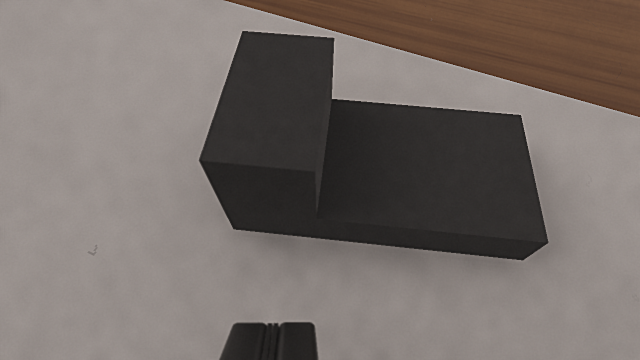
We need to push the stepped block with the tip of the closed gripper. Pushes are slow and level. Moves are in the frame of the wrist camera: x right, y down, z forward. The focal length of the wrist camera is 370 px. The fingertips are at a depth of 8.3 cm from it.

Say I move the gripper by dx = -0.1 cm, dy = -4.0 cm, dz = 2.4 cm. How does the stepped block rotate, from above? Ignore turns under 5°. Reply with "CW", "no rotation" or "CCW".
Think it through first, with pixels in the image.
The push goes from (274, 339) to (281, 166).
In the image, it goes mostly up.
The center of mass is at (349, 156). Projected to the push's height, it's at (352, 127).
The push's line passes left of the center of mass.
Pushing up, left of the center of mass, turns it clockwise.
Answer: CW
